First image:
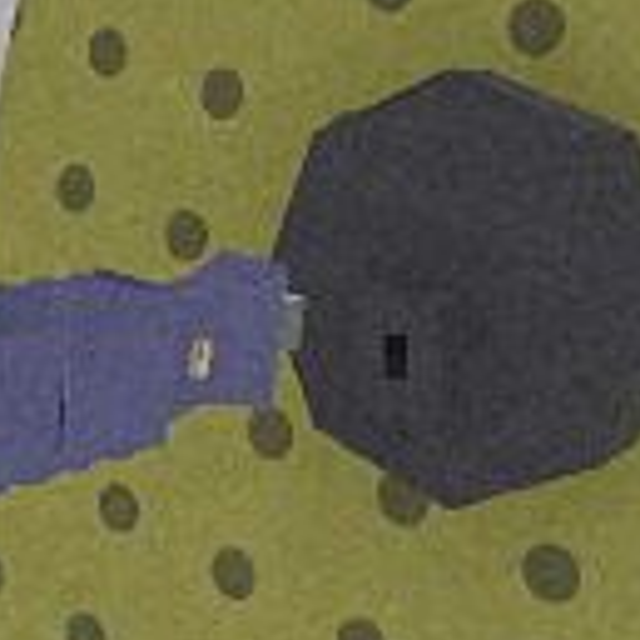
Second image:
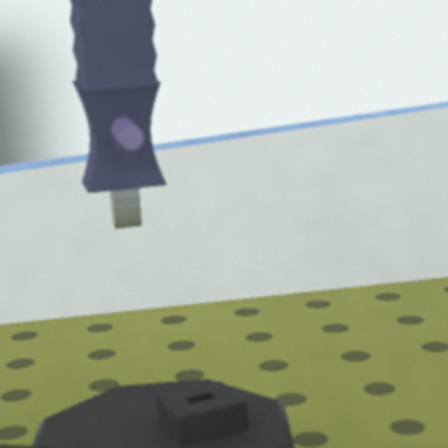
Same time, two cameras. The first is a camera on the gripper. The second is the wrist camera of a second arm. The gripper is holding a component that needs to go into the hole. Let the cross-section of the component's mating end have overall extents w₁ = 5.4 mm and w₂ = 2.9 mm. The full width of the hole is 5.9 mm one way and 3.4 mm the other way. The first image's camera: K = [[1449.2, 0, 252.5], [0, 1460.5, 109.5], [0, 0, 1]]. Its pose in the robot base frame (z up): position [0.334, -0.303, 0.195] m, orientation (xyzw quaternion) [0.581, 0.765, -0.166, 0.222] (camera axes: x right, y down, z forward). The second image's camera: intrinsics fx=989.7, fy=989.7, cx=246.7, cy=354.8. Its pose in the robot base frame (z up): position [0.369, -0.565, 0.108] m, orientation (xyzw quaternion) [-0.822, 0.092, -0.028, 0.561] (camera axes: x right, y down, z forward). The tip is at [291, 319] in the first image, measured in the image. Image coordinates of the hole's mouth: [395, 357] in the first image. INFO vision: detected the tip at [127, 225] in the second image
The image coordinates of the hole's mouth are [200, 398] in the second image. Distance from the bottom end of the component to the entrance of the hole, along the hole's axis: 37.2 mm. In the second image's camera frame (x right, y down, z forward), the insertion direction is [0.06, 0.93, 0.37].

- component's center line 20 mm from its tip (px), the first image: [173, 345]
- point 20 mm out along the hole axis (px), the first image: [320, 382]
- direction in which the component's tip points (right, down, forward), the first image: [0.59, -0.01, 0.81]
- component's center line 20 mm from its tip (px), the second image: [119, 123]
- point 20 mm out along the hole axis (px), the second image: [193, 307]
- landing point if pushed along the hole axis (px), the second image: [145, 398]
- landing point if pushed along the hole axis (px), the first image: [438, 283]
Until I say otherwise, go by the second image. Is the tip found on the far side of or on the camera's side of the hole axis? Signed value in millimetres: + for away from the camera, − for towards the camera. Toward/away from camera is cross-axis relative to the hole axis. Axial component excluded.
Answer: +2.5
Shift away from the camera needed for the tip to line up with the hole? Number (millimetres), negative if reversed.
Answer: -2.5
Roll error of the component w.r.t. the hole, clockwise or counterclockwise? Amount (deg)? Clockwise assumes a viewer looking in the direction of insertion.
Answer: 9 degrees clockwise
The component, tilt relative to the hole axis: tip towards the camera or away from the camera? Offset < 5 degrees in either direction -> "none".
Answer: none
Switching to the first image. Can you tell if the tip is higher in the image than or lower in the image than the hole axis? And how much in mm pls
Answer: 7.5 mm higher
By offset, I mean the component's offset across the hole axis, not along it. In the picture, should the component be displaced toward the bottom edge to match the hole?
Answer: Yes
